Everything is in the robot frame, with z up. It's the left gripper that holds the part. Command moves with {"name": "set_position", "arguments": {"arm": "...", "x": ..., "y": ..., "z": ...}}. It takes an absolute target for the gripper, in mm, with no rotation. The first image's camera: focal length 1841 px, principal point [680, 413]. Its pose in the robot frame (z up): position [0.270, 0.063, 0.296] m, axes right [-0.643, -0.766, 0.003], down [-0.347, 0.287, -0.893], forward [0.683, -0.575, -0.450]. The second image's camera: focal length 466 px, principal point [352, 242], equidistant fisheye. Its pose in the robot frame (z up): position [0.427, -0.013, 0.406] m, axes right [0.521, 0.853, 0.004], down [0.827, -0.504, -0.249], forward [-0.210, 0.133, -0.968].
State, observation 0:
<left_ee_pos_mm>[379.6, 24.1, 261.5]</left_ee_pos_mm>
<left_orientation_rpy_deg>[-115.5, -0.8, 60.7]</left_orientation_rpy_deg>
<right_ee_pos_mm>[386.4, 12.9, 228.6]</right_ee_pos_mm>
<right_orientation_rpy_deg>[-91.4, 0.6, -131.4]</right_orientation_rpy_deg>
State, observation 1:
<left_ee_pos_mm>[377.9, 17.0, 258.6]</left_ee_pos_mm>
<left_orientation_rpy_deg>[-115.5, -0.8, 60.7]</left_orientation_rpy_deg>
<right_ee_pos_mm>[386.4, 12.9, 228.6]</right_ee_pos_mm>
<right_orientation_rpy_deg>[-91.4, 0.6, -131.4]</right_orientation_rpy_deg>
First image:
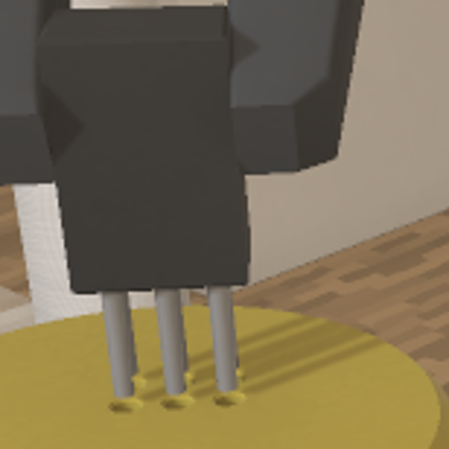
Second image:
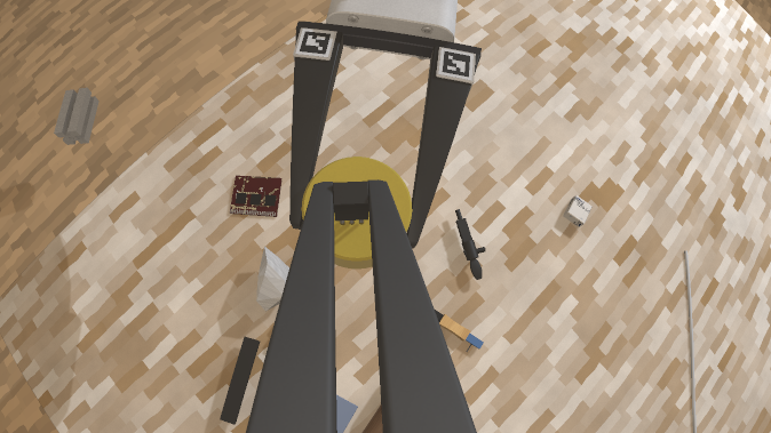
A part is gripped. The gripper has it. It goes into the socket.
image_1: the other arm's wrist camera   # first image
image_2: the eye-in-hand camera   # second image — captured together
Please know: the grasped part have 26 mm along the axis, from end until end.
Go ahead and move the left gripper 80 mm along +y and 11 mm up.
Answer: {"name": "set_position", "arguments": {"arm": "left", "x": 377.9, "y": 97.0, "z": 269.6}}

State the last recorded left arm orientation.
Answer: [-115.5, -0.8, 60.7]

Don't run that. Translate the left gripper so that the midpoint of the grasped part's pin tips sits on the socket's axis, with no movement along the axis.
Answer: {"name": "set_position", "arguments": {"arm": "left", "x": 377.9, "y": 17.0, "z": 258.6}}

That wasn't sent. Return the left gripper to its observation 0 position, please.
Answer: {"name": "set_position", "arguments": {"arm": "left", "x": 379.6, "y": 24.1, "z": 261.5}}
